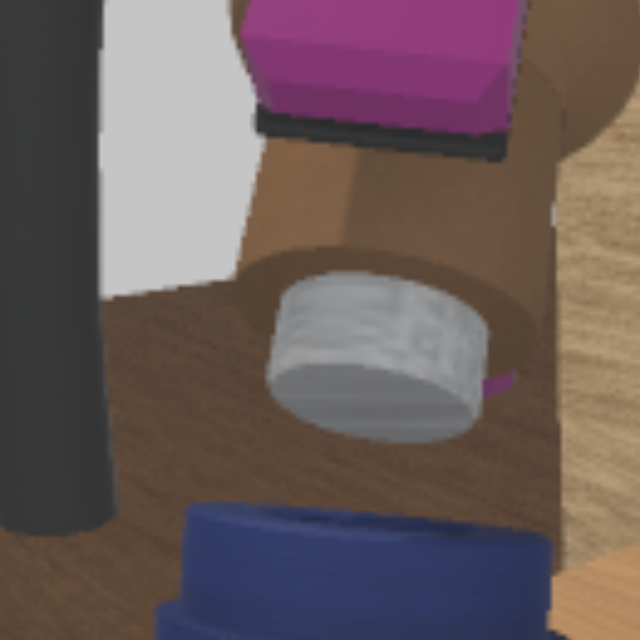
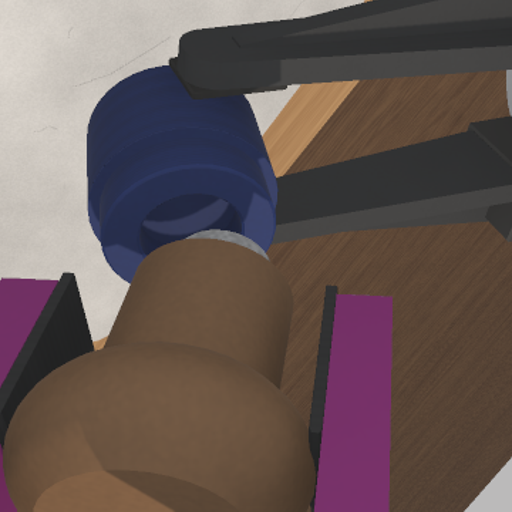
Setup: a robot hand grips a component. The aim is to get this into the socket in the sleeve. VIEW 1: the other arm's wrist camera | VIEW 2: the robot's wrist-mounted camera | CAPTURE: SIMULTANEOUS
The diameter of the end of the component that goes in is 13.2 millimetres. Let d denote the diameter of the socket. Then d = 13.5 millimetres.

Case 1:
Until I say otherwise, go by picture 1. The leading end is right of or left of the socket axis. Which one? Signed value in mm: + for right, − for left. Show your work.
Leading end at (371, 405), socket at (369, 521)
Gap along the axis ≈ 7.2 mm
Pushed straight in, it lands at (364, 523)
Its miss has a component of 4.9 px left
Scale that way ≈ 16.22 px/mm
Offset = 4.9 / 16.22 = 0.3 mm
=> -0.3
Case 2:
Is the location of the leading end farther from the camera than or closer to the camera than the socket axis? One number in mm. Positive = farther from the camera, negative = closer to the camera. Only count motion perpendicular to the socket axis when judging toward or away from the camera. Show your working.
Picture 1: leading end at (371, 405), socket at (369, 521)
Picture 2: leading end at (222, 266), socket at (192, 235)
Let g be the gap along the axis, d the offset away from picture 1's camera, and s the offset to the right in picture 1
s ≈ -0.3 mm
In picture 1 it looks 7.0 mm out along the axis: 1.0 g + 0.06 d = 7.0
In picture 2 it looks 3.1 mm across the axis (right is positive): -0.99 d - 0.11 s = 3.1
Solving: g = 7.2 mm, d = -3.1 mm
=> -3.1
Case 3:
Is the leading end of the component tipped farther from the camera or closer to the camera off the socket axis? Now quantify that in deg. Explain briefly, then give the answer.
If it were straight, the component would be seen about 91° from end-on
It's seen about 110° from end-on
Its rear end leans 110 - 91 = 19° farther from the camera, so its leading end points closer to the camera
=> 19 degrees closer
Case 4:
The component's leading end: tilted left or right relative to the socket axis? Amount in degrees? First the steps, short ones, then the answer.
Leading end at (371, 405)
10 mm back along its center line: (394, 259)
If it were straight, that would be at (385, 242)
The difference has a component of 10.7 px right
At about 15.89 px/mm, that's 10.7 / 15.89 = 0.7 mm
Its rear end leans asin(0.7 / 10) = 4° that way, so its leading end points left
=> 4 degrees left
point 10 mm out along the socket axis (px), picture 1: (379, 362)
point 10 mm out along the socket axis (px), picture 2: (201, 287)
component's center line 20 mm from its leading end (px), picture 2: (184, 397)
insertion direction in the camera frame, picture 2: [-0.31, -0.57, 0.76]
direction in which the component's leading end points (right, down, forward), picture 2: [0.03, -0.57, 0.82]
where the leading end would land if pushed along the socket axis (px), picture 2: (215, 230)
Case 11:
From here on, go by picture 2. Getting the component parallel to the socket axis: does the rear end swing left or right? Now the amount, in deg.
20 degrees right
